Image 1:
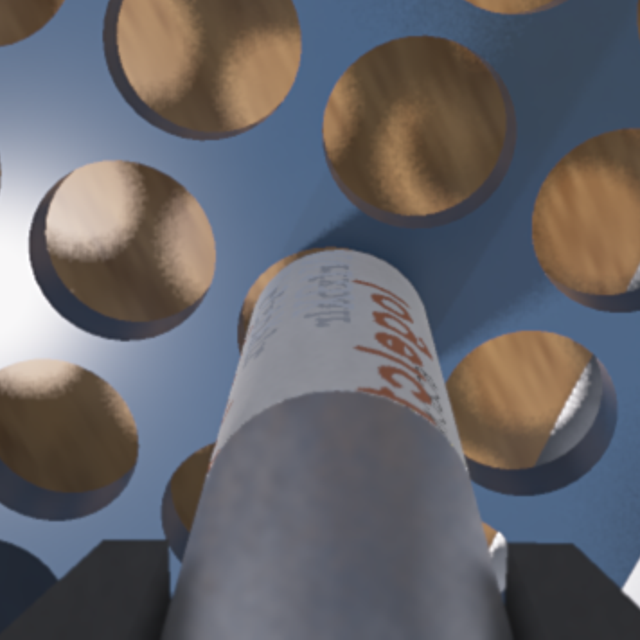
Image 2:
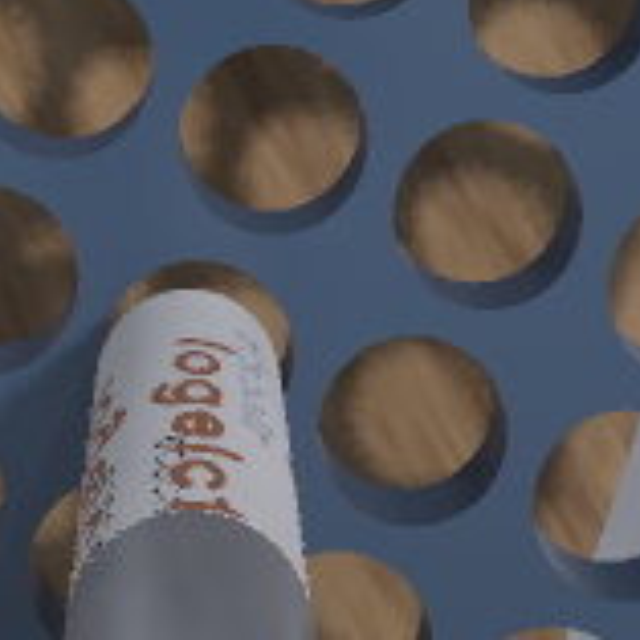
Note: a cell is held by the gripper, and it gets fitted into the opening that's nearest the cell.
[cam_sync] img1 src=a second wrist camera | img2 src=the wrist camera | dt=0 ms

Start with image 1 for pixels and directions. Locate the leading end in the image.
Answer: (339, 334)
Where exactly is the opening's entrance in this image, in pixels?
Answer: (328, 336)
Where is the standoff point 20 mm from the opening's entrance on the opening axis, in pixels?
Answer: (326, 408)
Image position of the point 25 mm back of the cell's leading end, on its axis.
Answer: (338, 433)
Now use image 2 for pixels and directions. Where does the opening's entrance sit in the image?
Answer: (198, 355)
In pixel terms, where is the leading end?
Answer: (188, 379)
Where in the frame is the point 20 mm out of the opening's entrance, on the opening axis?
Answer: (200, 461)
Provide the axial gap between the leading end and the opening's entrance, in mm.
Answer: 2.7 mm
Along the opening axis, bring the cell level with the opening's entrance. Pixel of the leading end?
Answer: (188, 366)
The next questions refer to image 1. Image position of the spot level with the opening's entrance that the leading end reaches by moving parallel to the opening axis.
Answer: (339, 326)
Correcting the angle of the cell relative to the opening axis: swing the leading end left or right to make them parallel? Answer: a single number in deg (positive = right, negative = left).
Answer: 0.0
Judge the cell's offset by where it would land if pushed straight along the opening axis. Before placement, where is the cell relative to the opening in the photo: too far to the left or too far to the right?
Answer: It's too far to the right.
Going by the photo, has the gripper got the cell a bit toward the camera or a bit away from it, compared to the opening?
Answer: A bit toward the camera, 1.2 mm.
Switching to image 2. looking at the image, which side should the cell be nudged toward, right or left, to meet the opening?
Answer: right
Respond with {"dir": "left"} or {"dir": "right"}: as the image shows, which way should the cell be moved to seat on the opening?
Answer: {"dir": "right"}
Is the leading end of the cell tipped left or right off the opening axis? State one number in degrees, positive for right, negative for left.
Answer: 0.0
